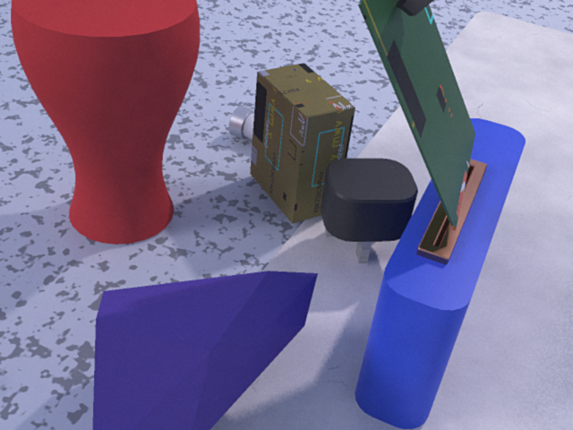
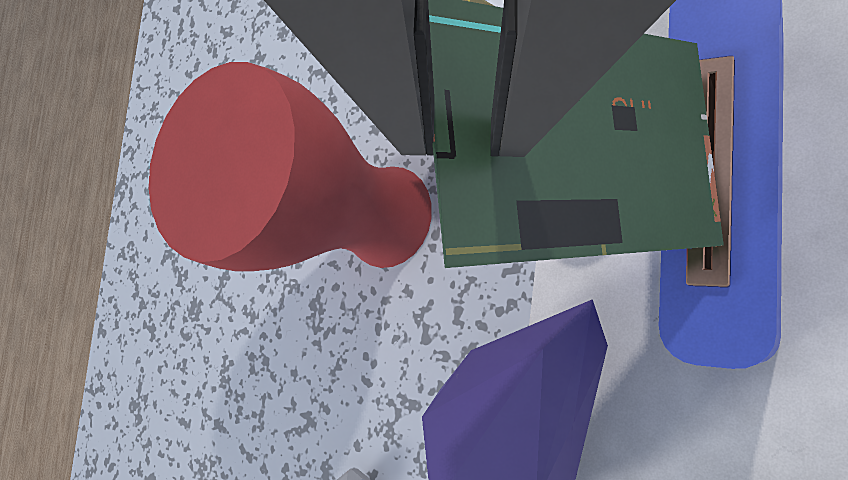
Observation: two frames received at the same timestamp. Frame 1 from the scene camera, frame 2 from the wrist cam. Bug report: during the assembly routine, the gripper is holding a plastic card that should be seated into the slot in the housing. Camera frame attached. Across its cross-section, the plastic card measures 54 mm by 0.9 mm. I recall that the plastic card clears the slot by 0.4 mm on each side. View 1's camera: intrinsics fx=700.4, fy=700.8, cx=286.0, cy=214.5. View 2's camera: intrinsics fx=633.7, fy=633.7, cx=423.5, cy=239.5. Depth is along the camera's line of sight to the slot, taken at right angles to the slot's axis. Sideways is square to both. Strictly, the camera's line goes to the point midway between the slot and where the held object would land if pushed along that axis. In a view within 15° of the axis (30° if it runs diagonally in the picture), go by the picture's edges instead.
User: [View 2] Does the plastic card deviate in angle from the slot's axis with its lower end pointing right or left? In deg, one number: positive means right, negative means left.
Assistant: +31

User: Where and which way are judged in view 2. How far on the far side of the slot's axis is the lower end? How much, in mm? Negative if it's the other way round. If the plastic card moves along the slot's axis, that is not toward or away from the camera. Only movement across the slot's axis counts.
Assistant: +4.3
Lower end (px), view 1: x=465, y=179
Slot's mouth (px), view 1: x=455, y=202
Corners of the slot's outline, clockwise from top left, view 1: x=469, y=165, x=473, y=166, x=439, y=245, x=434, y=243
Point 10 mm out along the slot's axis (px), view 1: x=462, y=179
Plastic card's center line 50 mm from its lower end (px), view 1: x=420, y=62
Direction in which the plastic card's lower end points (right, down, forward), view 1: [0.43, 0.72, 0.54]
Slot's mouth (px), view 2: x=709, y=168
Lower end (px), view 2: x=709, y=143
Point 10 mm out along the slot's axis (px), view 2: x=705, y=159
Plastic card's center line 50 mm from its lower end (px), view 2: x=569, y=136
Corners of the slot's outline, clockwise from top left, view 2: x=709, y=75, x=715, y=74, x=710, y=265, x=704, y=265
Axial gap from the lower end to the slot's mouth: 7.5 mm
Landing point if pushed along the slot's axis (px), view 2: x=712, y=151
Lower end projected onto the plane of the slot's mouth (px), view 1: x=460, y=195

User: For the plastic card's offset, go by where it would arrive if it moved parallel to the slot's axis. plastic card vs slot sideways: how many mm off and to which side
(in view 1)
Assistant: 0.8 mm, right

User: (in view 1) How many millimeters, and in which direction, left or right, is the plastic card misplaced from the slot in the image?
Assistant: 0.8 mm, right
